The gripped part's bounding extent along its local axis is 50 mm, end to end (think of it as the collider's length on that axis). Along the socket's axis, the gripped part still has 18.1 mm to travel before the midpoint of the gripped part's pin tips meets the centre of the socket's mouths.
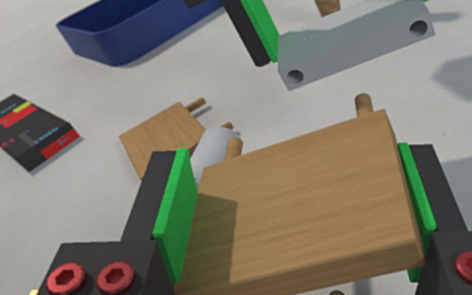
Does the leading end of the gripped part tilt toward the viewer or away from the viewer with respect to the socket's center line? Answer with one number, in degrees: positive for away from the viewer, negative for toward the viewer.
-1
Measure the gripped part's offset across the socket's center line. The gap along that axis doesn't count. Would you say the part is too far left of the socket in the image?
Yes
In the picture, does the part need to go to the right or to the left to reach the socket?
It needs to go to the right.
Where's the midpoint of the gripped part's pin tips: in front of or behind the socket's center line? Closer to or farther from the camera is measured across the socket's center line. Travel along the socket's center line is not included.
Behind
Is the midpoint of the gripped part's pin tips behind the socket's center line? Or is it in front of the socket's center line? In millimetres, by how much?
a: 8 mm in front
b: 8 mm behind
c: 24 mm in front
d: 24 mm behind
b
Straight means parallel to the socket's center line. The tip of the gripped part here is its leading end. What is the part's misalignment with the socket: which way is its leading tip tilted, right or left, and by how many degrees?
Right, 2 degrees
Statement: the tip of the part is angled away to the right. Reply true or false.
true
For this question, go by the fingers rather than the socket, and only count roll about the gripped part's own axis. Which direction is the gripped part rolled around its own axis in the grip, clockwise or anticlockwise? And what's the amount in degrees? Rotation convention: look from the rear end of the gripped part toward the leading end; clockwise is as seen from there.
23° anticlockwise
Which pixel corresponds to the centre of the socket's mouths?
(354, 53)
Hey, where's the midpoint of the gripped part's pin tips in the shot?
(296, 120)
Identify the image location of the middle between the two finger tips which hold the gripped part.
(293, 173)
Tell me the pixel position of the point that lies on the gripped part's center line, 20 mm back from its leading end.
(295, 172)
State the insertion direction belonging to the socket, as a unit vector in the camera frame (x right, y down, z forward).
[-0.03, -0.62, 0.78]
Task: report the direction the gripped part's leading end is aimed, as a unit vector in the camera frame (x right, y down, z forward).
[0.01, -0.64, 0.77]
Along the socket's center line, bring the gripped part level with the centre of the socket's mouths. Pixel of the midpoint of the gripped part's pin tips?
(294, 85)
